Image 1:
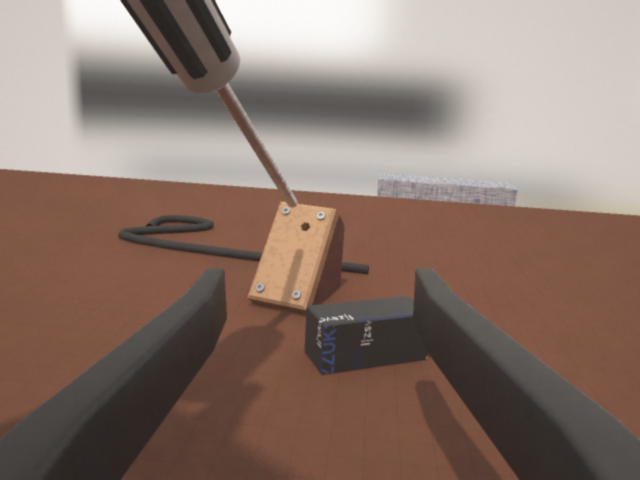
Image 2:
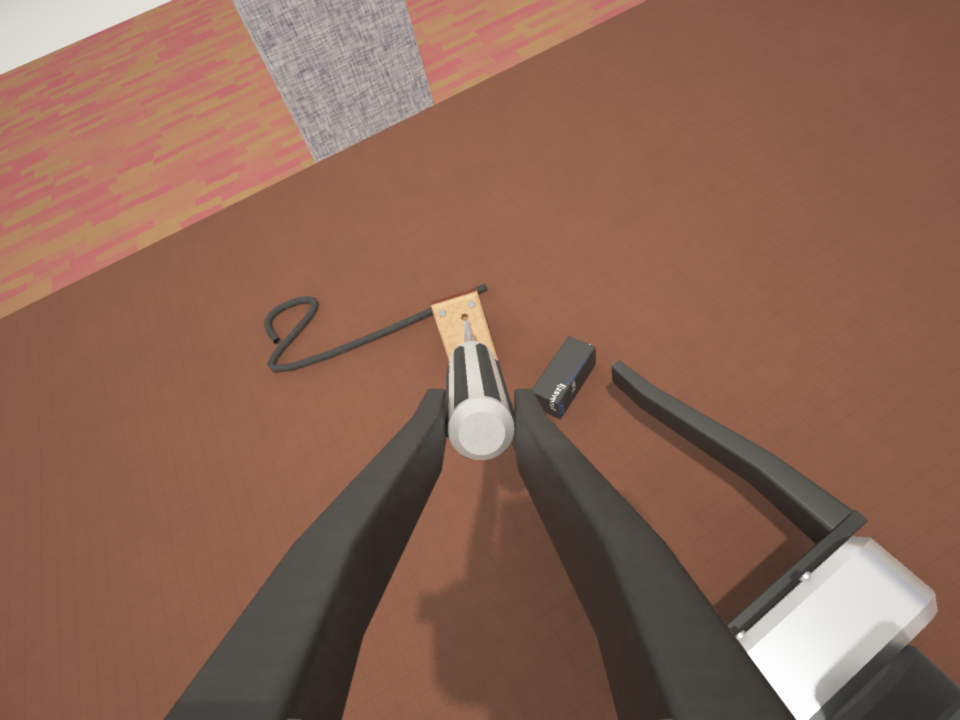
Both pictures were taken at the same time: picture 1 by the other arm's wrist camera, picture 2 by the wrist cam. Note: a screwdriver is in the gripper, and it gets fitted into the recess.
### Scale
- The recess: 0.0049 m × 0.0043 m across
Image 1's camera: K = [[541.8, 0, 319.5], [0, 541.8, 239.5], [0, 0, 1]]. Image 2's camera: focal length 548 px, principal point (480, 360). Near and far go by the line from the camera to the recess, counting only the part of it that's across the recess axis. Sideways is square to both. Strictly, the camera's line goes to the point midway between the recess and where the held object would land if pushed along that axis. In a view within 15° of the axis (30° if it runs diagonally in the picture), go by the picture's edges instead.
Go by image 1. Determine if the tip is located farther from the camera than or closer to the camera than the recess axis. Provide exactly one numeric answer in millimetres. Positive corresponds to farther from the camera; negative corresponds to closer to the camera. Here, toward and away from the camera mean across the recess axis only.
-0.5
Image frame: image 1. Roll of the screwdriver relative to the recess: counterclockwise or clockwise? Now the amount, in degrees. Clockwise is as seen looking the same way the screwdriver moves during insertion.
Can't tell exactly from this view: somewhere between 40 deg clockwise and 11 deg clockwise. A closer look or another angle would help.
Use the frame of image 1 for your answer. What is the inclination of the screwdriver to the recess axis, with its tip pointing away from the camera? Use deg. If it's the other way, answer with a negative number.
0
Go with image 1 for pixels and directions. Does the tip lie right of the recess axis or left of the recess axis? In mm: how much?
right, 0.7 mm
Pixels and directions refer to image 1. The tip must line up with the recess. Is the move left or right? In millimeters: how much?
left, 0.7 mm
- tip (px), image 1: (293, 204)
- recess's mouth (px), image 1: (305, 226)
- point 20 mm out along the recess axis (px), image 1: (292, 206)
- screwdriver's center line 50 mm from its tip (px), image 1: (252, 136)
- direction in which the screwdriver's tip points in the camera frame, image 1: [0.25, 0.43, 0.87]
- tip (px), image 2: (466, 323)
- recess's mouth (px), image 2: (464, 317)
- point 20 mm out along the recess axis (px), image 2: (465, 323)
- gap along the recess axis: 22.3 mm
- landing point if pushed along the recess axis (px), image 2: (465, 316)
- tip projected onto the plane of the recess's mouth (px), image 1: (307, 226)
